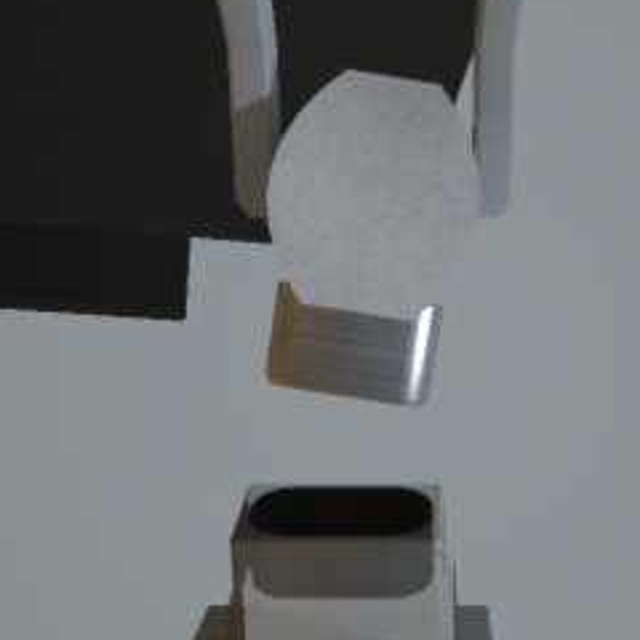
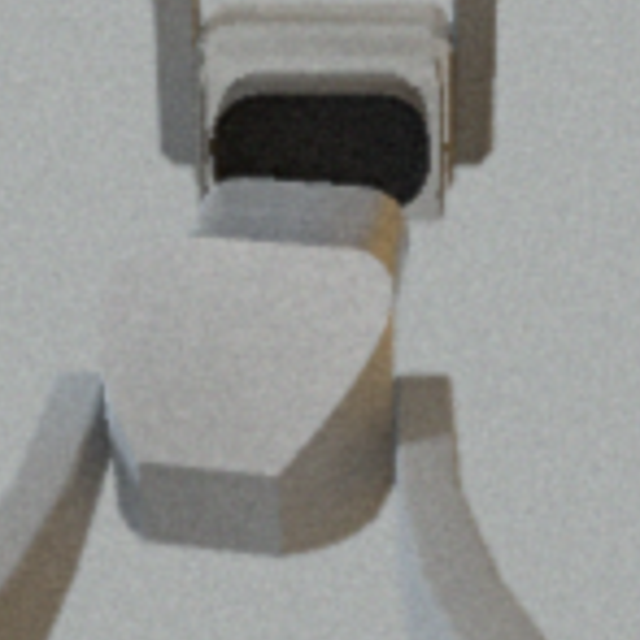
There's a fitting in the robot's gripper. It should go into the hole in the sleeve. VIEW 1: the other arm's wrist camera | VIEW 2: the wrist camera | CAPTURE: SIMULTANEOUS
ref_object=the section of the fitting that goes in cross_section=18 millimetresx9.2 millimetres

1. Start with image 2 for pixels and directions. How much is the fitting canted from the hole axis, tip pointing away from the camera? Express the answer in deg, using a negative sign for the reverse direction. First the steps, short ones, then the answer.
Tip at [305, 225]
30 mm back along its center line: [222, 473]
If it were straight, that would be at [287, 384]
The difference has a component of 104.6 px farther from the camera
At about 13.19 px/mm, that's 104.6 / 13.19 = 7.9 mm
Its back end leans asin(7.9 / 30) = 15° that way, so its tip points closer to the camera
So: -15

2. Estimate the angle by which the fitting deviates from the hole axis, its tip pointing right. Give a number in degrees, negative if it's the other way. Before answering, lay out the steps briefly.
Tip at [305, 225]
30 mm back along its center line: [222, 473]
If it were straight, that would be at [287, 384]
The difference has a component of 56.4 px left
At about 14.47 px/mm, that's 56.4 / 14.47 = 3.9 mm
Its back end leans asin(3.9 / 30) = 7° that way, so its tip points right
So: +7

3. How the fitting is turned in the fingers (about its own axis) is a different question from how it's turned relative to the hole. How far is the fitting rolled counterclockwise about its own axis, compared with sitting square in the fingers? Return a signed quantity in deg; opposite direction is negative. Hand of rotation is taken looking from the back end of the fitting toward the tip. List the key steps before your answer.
Across its tip, its midline runs from [208, 217] to [404, 233]
Square in the fingers, that would run from [208, 215] to [404, 234]
So it's rolled about 1° counterclockwise
So: +1

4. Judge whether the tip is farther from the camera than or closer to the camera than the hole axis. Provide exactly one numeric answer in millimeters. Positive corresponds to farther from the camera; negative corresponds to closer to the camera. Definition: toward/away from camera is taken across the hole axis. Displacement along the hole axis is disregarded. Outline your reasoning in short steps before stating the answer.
Image 2: tip at [305, 225], hole at [320, 153]
Image 1: tip at [346, 391], hole at [341, 510]
Let g be the gap along the axis, d the offset away from image 2's camera, and s the offset to the right in image 2
s ≈ -0.6 mm
In image 2 it looks 6.2 mm out along the axis: 0.32 g + 0.95 d + 0.01 s = 6.2
In image 1 it looks 12.8 mm out along the axis: 0.89 g + 0.45 d + 0.09 s = 12.8
Solving: g = 13.4 mm, d = 2.0 mm
So: +2.0

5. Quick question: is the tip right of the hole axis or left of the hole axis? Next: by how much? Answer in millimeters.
0.6 mm left

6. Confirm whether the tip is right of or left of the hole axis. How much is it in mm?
0.6 mm left

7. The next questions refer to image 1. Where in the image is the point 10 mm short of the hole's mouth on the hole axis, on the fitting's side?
[338, 427]

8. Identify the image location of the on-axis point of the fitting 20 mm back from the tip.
[374, 209]

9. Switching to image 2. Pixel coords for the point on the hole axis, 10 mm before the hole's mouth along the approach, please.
[316, 190]

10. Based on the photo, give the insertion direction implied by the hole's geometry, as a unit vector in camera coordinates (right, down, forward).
[0.01, -0.21, 0.98]

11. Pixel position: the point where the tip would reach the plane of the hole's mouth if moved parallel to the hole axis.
[311, 172]

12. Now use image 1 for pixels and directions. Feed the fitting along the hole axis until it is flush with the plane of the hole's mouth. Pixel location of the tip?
[349, 502]

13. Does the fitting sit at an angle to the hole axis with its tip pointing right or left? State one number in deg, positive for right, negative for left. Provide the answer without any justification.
-10
